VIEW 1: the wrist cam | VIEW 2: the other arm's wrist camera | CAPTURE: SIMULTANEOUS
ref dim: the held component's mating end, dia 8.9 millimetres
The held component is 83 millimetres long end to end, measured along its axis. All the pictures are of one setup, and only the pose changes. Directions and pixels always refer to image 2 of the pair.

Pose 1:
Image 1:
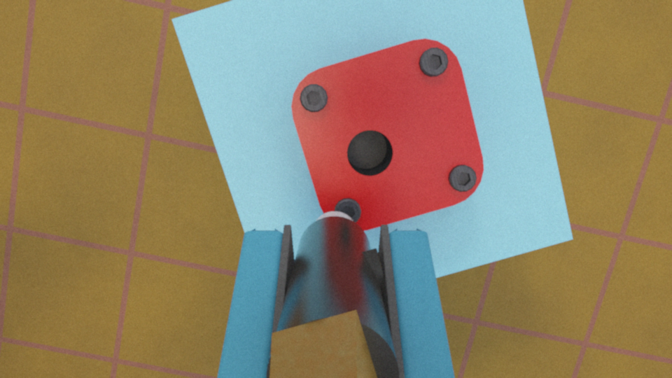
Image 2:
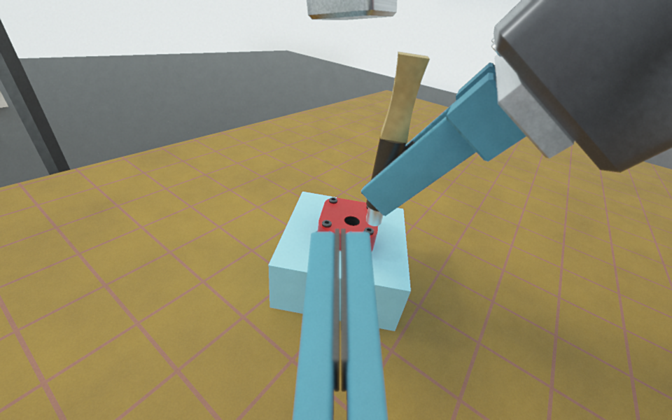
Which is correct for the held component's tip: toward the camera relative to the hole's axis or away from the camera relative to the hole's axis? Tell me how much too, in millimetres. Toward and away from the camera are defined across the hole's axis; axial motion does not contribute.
Toward, 11 mm

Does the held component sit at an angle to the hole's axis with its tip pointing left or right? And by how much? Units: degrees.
0°

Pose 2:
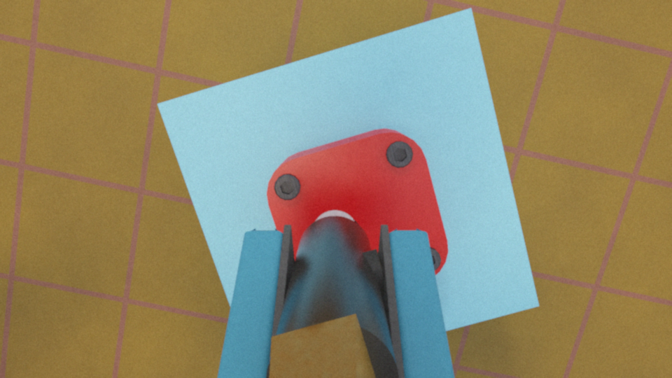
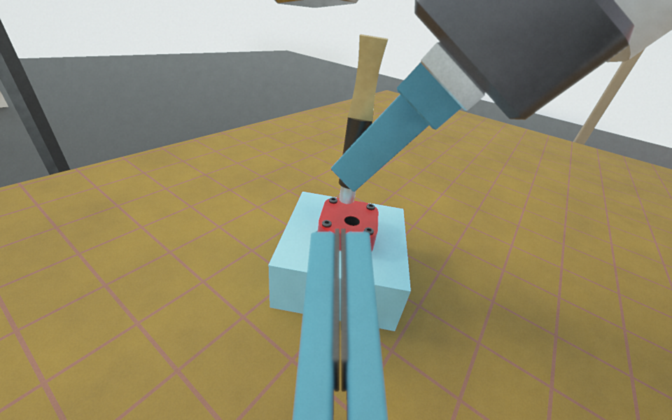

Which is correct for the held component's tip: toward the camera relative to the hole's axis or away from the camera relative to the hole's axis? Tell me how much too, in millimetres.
0 mm

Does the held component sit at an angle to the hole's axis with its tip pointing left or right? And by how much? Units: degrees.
0°

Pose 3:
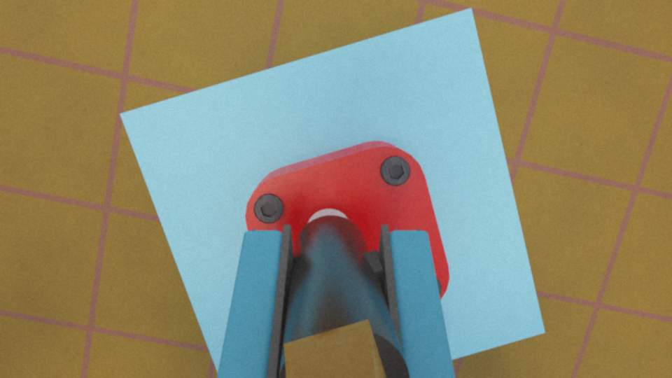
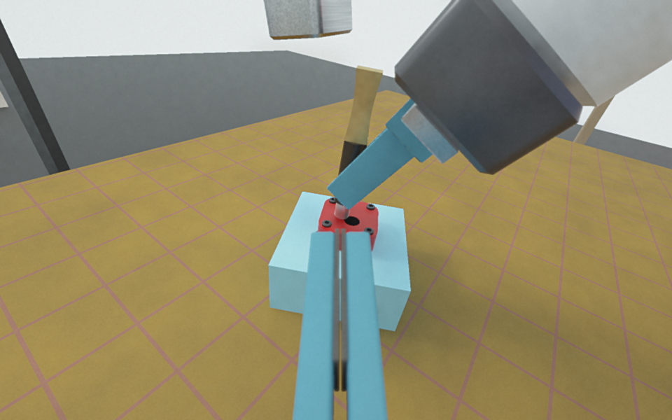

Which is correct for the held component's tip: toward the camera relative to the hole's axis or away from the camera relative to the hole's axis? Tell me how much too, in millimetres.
Away, 2 mm

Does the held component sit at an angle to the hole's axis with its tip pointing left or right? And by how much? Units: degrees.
Left, 2°
